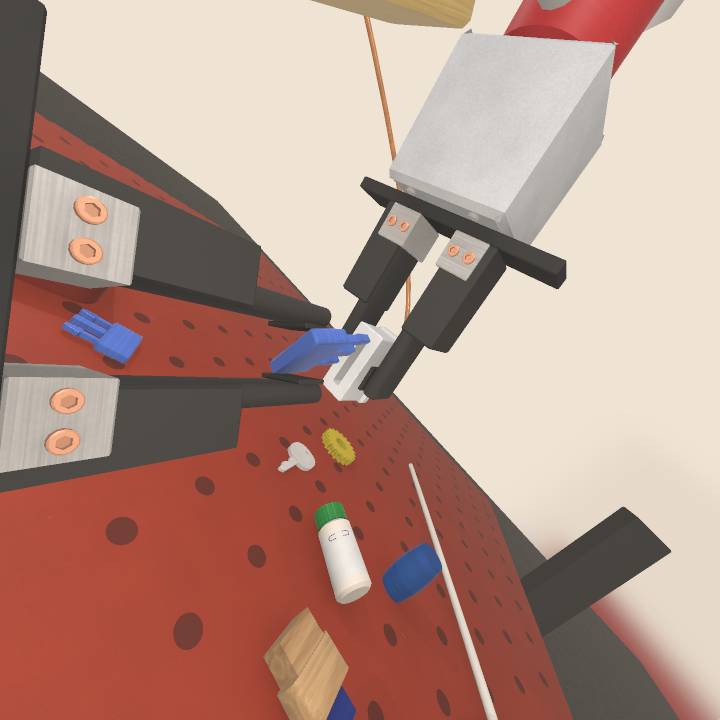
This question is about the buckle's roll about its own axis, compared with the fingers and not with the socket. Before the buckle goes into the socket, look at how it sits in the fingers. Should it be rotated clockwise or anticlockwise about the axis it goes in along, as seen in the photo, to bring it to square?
It should be rotated clockwise.

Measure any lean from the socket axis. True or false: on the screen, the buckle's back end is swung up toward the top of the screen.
False

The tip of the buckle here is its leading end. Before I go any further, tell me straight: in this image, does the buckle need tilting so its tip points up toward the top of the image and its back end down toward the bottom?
No

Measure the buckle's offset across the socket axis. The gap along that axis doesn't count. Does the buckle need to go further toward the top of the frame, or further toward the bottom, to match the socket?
Further toward the bottom

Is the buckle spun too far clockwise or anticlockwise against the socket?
clockwise

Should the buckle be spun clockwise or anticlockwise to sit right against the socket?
anticlockwise

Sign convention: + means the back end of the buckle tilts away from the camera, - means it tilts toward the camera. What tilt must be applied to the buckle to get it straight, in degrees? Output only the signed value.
-5

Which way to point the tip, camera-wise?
Away from the camera.

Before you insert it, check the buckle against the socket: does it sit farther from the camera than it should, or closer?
Closer

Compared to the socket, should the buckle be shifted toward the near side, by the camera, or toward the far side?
Toward the far side, 2.6 mm.

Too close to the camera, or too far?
Too close.
